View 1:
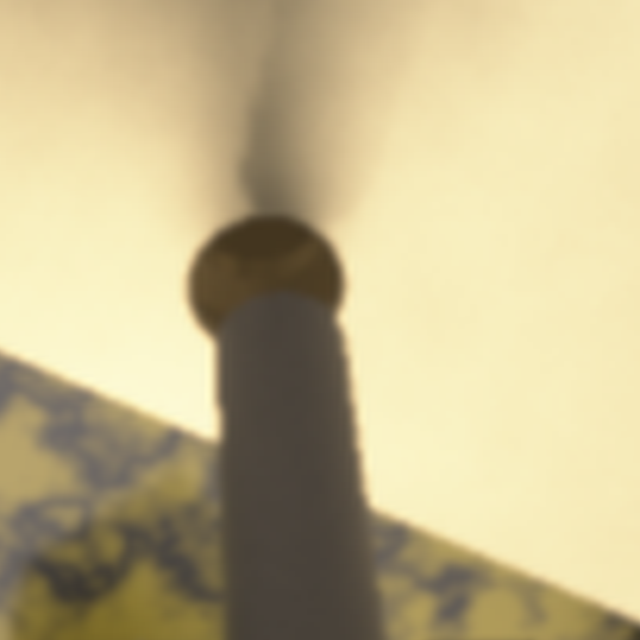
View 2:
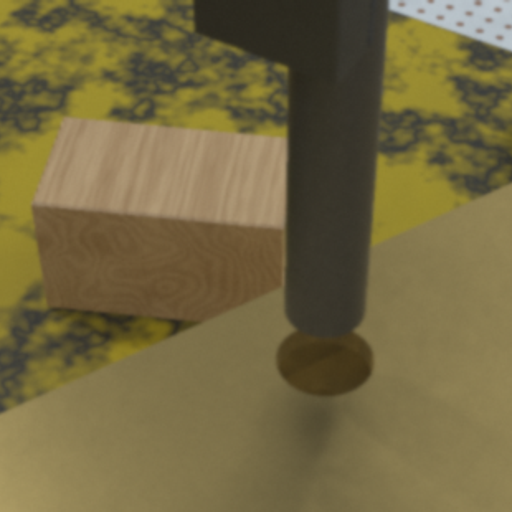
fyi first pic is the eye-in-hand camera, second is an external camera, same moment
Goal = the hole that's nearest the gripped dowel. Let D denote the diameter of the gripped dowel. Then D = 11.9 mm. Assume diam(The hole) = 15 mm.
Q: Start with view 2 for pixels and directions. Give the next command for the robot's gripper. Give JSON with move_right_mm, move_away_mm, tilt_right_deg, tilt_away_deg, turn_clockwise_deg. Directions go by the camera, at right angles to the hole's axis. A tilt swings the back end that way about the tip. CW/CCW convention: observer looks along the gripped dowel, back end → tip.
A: {"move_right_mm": 0.4, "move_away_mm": 0.8, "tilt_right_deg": 0, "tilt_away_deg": 0, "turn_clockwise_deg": 0}
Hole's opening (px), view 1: (266, 288)
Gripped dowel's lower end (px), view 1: (280, 352)
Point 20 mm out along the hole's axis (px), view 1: (275, 403)
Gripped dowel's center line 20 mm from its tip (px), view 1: (291, 480)
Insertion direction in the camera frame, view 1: [0.00, -0.57, 0.82]
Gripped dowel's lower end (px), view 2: (324, 308)
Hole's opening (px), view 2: (325, 359)
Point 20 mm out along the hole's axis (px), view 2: (329, 262)
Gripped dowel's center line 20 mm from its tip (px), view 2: (329, 202)
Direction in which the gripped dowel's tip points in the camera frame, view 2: [-0.04, 0.66, 0.75]
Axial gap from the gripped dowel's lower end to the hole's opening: 11.7 mm
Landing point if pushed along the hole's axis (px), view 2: (322, 363)
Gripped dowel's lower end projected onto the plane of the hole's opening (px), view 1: (275, 288)
